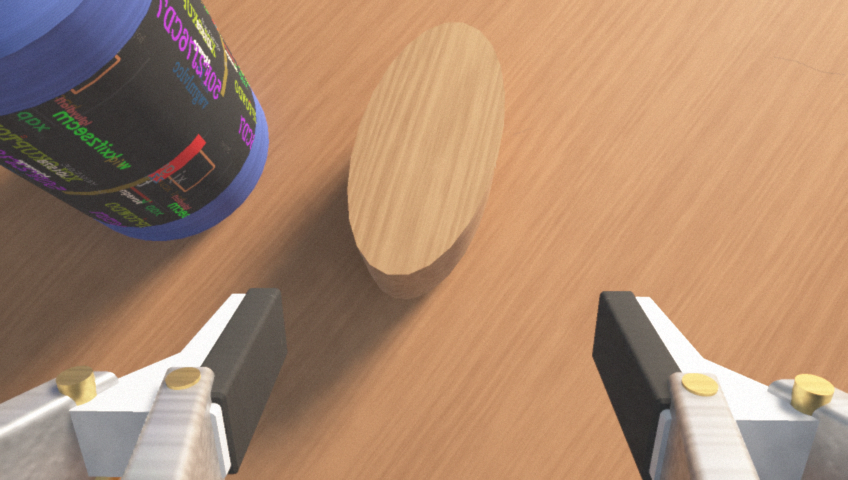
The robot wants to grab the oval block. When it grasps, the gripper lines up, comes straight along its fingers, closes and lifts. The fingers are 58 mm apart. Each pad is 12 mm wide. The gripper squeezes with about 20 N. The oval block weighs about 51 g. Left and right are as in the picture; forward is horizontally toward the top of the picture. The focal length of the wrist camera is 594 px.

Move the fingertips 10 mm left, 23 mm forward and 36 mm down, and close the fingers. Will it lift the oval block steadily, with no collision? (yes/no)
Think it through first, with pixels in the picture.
Open fingertips: (287, 252) and (513, 254)
Their height above the table: 40 mm
Way in: clear.
Between the pads: nothing. They close 3 mm short of it.
Answer: no
